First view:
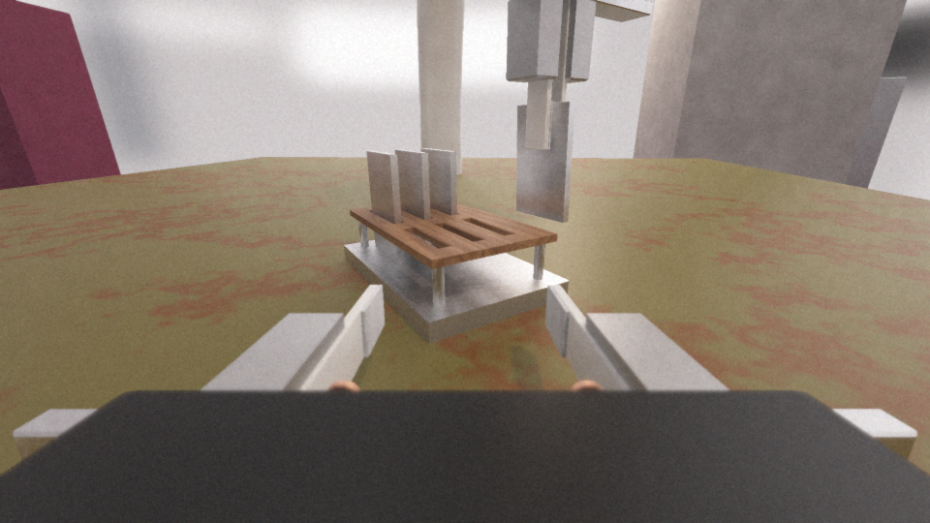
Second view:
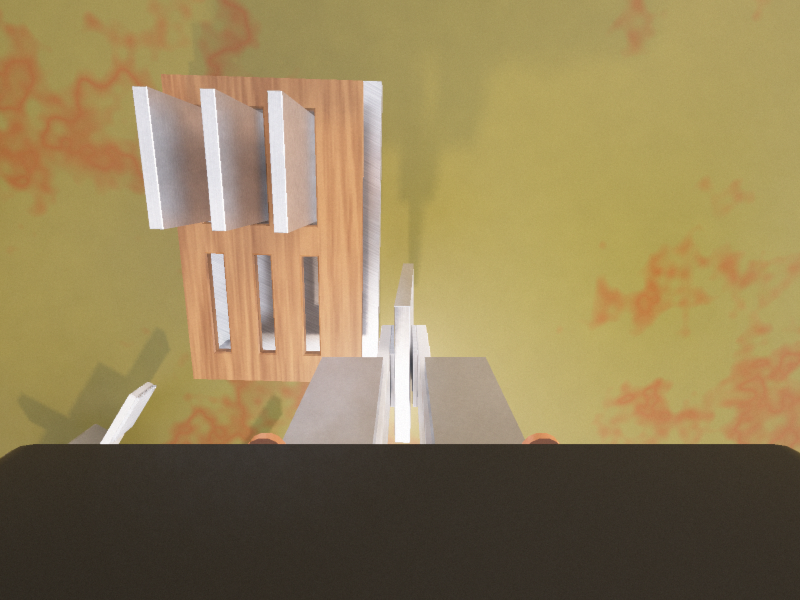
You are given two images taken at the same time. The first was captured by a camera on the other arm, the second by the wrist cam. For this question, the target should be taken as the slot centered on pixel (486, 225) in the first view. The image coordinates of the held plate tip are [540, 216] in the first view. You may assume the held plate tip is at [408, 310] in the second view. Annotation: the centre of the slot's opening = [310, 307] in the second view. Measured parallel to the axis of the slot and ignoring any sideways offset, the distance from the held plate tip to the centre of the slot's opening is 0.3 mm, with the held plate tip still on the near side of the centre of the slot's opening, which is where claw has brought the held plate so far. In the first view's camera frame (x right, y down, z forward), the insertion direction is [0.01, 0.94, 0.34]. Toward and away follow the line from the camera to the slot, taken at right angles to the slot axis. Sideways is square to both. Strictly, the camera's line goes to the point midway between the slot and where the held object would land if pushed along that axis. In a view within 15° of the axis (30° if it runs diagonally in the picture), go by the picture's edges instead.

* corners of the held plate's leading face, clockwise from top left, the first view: [516, 211], [521, 209], [568, 221], [562, 223]
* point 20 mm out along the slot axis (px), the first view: [486, 186]
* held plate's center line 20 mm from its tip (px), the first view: [541, 179]
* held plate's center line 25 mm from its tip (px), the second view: [406, 332]
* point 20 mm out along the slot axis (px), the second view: [297, 323]
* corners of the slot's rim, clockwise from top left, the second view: [301, 256], [317, 256], [319, 354], [304, 354]
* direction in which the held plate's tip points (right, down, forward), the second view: [0.04, -0.25, 0.97]
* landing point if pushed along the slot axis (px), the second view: [408, 310]
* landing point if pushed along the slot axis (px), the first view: [540, 216]
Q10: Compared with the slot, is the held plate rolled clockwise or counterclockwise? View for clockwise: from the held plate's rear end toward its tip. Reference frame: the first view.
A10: counterclockwise
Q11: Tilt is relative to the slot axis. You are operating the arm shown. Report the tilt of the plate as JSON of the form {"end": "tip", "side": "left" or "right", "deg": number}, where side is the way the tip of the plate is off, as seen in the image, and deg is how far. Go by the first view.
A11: {"end": "tip", "side": "right", "deg": 2}
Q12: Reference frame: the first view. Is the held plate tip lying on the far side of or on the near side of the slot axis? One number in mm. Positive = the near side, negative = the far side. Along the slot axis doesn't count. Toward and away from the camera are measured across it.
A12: -23.4
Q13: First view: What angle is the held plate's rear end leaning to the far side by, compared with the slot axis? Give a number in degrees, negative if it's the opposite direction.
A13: -1
